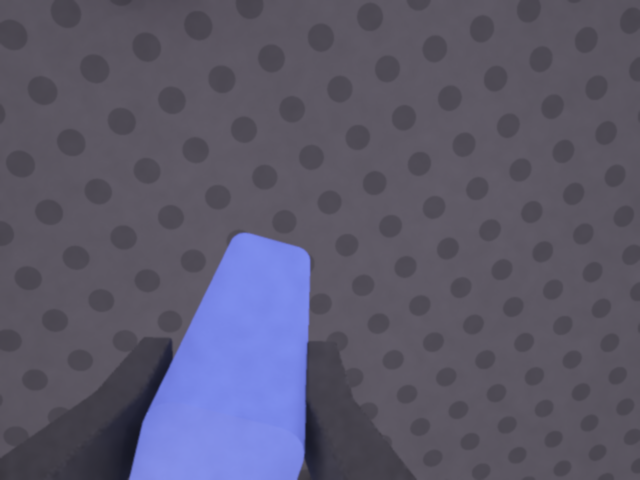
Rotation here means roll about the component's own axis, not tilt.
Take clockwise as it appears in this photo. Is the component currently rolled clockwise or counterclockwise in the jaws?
clockwise
